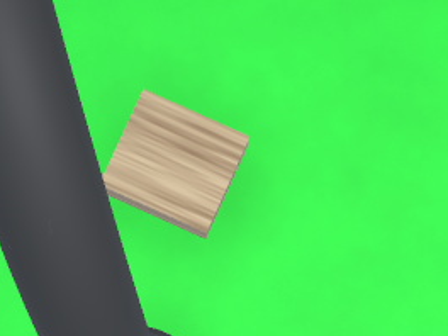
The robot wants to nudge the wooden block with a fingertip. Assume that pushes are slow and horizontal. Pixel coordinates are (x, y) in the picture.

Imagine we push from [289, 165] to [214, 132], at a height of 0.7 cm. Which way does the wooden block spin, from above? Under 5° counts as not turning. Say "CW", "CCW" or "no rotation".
CCW
